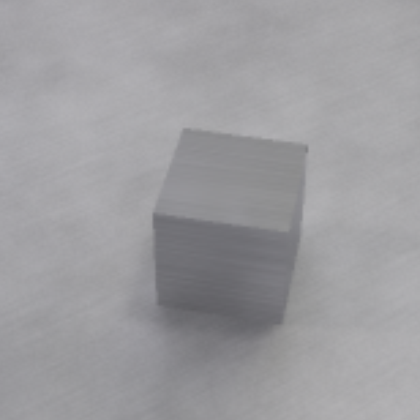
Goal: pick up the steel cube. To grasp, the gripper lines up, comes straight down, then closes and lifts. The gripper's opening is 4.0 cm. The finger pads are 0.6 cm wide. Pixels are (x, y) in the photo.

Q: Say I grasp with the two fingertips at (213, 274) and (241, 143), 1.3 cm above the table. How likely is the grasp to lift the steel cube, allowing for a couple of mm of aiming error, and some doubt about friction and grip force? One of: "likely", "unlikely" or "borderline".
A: borderline
